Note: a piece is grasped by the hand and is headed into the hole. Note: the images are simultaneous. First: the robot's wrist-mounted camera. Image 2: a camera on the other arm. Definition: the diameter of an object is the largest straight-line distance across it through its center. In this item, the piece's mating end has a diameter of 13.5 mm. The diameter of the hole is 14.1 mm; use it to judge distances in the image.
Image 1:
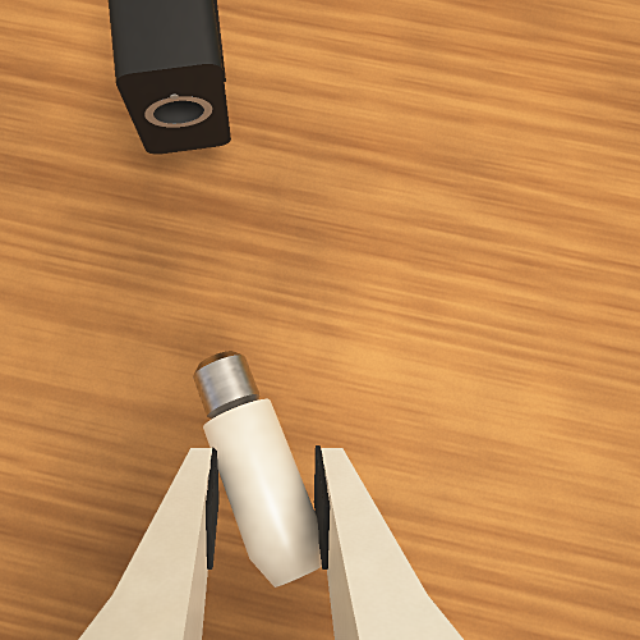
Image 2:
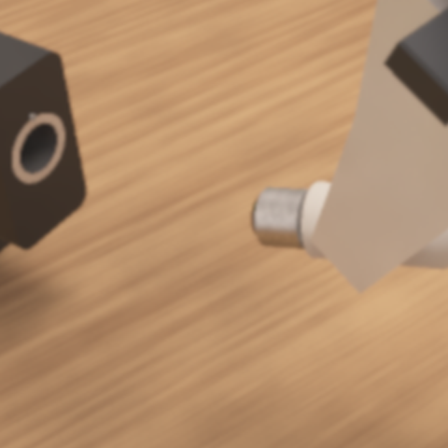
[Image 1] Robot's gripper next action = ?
Swing the piece's tail end 13° to the left and 10° further from the camera, pivoting on its leading end. Shift the piece 2.0 mm to the left and 5.9 mm further from the camera. Then push it straight in.
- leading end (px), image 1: (216, 359)
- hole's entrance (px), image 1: (178, 112)
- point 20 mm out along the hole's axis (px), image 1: (186, 180)
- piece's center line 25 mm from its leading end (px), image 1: (254, 459)
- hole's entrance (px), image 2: (38, 148)
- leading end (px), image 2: (259, 215)
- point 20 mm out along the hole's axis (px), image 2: (96, 172)
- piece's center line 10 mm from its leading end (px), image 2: (300, 218)
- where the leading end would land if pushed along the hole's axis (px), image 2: (41, 125)
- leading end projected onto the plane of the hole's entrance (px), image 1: (185, 101)
